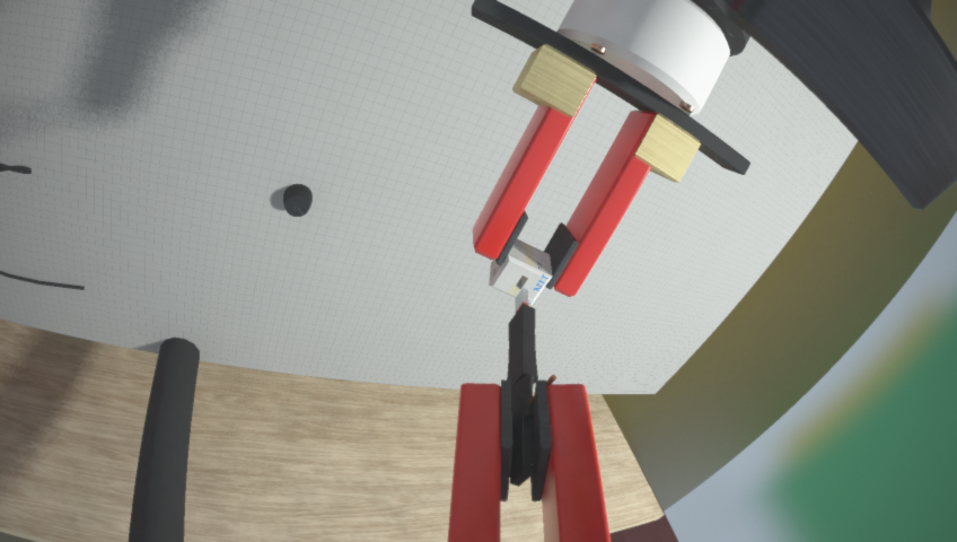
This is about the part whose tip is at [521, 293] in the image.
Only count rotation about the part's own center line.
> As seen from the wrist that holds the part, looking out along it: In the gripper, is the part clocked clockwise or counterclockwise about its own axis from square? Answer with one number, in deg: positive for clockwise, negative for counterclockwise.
27

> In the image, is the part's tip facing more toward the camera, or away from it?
away
